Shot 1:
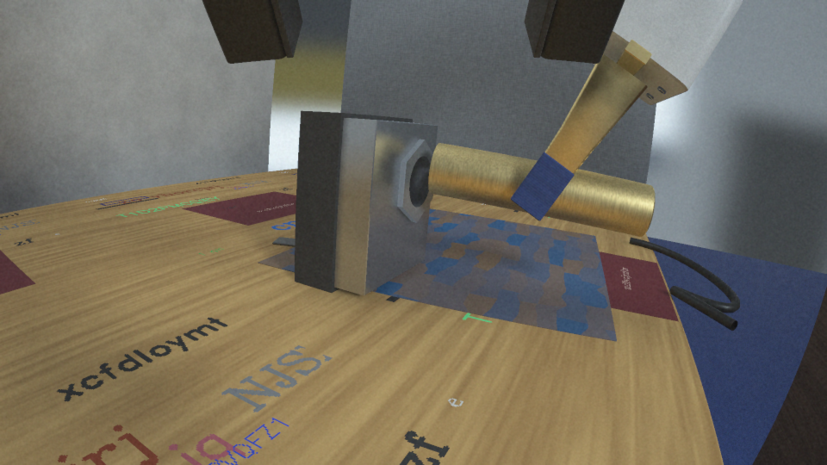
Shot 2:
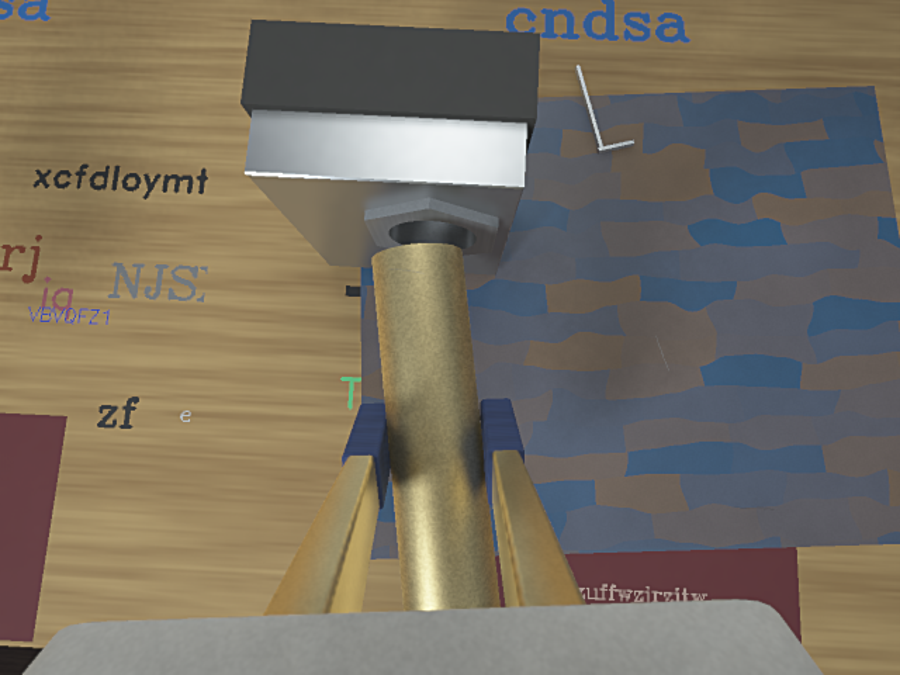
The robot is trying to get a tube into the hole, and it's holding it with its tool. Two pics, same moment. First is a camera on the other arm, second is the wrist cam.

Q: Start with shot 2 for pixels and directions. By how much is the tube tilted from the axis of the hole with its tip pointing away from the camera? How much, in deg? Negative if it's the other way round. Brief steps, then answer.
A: If it were straight, the tube would be seen about 73° from end-on
It's seen about 75° from end-on
Its back end leans 75 - 73 = 2° farther from the camera, so its tip points closer to the camera
So: -2
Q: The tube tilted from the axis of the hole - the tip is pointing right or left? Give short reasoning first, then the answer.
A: Tip at (417, 256)
50 mm back along its center line: (432, 410)
If it were straight, that would be at (406, 411)
The difference has a component of 26.6 px right
At about 3.19 px/mm, that's 26.6 / 3.19 = 8.3 mm
Its back end leans asin(8.3 / 50) = 10° that way, so its tip points left
So: left
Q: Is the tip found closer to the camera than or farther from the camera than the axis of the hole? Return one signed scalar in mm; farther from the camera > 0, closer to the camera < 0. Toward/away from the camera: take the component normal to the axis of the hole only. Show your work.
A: Shot 2: tip at (417, 256), hole at (432, 237)
Shot 1: tip at (435, 168), hole at (420, 181)
Let g be the gap along the axis, d the offset away from shot 2's camera, and s the offset to the right in shot 2
s ≈ -4.7 mm
In shot 2 it looks 6.4 mm out along the axis: 0.94 g + 0.33 d = 6.4
In shot 1 it looks -8.9 mm across the axis (down is positive): 1.0 d - 0.06 s = -8.9
Solving: g = 10.0 mm, d = -9.2 mm
So: -9.2
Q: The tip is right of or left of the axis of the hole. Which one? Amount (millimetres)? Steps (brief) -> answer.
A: Tip at (417, 256), hole at (432, 237)
Gap along the axis ≈ 10.1 mm
Pushed straight in, it lands at (419, 226)
Its miss has a component of 13.9 px left
Scale that way ≈ 2.96 px/mm
Offset = 13.9 / 2.96 = 4.7 mm
So: 4.7 mm left
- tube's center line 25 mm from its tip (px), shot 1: (478, 176)
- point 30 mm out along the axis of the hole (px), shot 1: (468, 189)
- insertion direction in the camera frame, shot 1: [-0.90, -0.18, 0.39]
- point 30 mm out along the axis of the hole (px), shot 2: (426, 322)
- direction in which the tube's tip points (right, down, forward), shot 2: [-0.10, -0.99, 0.08]
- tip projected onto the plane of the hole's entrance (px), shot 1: (419, 166)
